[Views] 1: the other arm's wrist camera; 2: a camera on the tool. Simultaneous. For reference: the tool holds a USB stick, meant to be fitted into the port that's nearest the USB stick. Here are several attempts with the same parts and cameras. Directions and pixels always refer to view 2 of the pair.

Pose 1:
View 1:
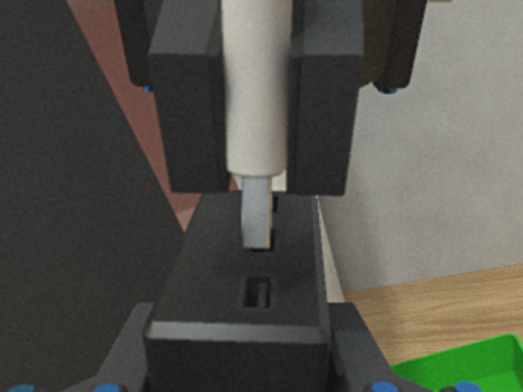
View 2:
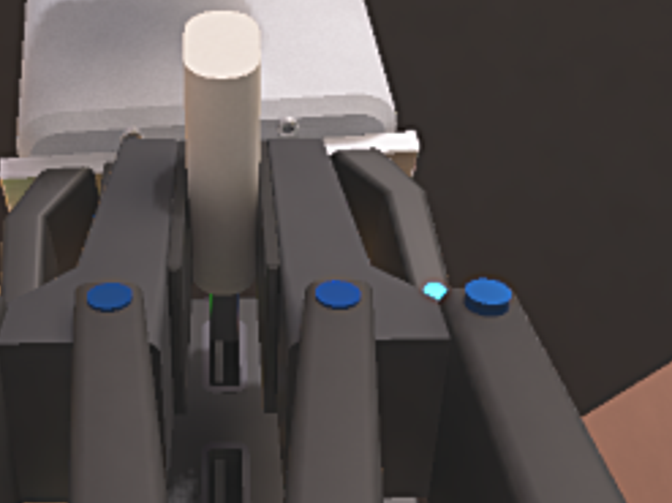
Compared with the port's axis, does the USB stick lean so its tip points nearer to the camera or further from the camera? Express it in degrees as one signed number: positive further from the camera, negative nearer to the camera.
0

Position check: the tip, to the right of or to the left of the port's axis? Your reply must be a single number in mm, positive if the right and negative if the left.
0

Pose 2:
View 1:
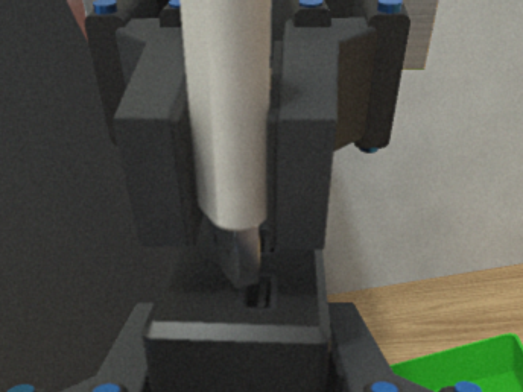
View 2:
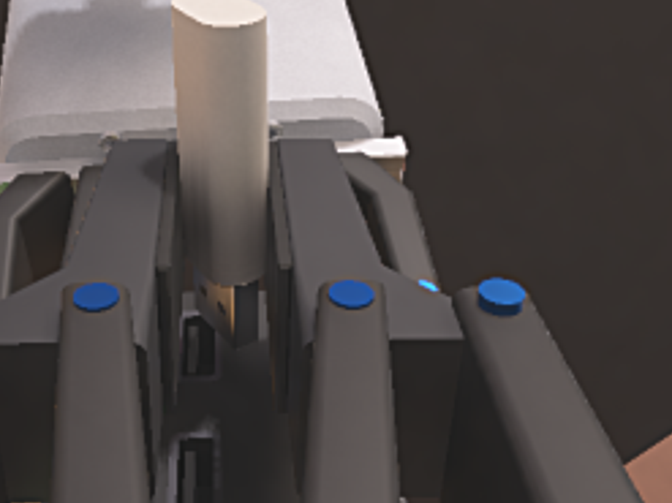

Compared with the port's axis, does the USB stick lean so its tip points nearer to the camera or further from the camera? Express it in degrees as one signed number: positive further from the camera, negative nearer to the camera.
-8

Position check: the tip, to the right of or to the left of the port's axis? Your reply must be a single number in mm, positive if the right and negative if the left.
4

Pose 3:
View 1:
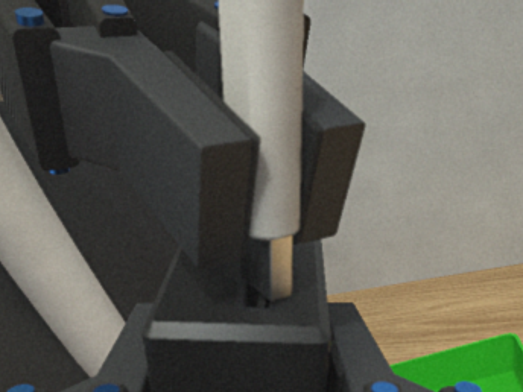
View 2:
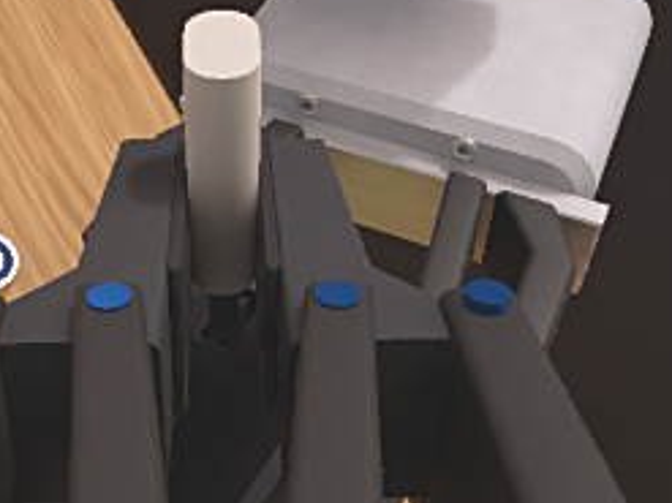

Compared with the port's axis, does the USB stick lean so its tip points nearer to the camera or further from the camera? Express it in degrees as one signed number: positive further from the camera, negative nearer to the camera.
2

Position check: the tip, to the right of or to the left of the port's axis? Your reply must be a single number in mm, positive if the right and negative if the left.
-2
